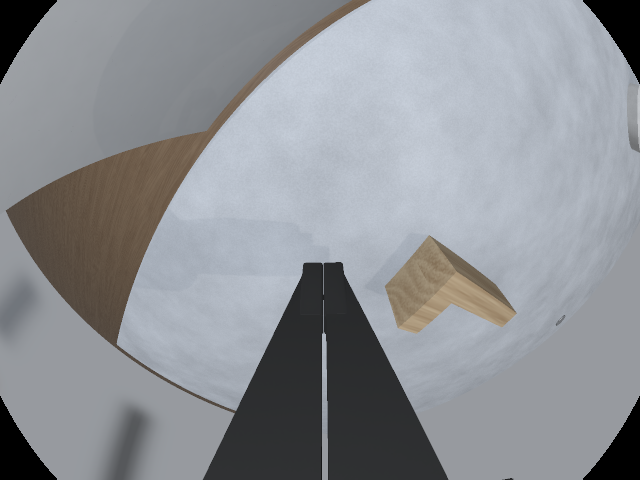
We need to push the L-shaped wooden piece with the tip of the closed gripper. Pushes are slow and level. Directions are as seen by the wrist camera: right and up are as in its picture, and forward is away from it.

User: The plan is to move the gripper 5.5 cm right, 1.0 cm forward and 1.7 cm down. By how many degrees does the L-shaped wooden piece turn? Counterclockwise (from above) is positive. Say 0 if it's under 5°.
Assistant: 13
